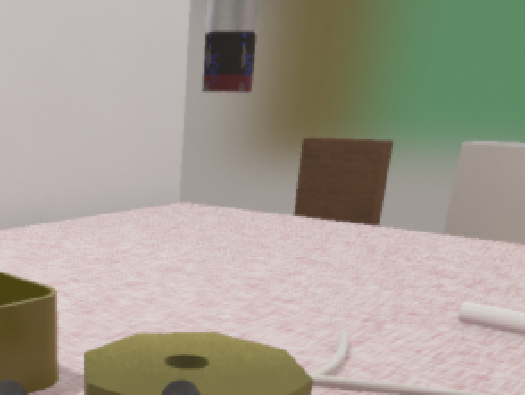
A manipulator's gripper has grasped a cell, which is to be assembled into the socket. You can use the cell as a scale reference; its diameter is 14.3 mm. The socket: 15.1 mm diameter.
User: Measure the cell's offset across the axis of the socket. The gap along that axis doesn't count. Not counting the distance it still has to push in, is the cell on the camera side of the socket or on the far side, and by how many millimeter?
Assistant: On the far side, 4.7 mm.

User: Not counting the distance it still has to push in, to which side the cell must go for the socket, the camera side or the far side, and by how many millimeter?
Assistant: To the camera side, 4.7 mm.

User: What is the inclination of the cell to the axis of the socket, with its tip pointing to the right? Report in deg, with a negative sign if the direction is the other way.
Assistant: 0
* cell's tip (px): (226, 92)
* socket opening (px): (186, 361)
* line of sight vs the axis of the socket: 71°
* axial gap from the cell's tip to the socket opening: 82.2 mm
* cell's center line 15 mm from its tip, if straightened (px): (230, 34)
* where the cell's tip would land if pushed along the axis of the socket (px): (206, 358)
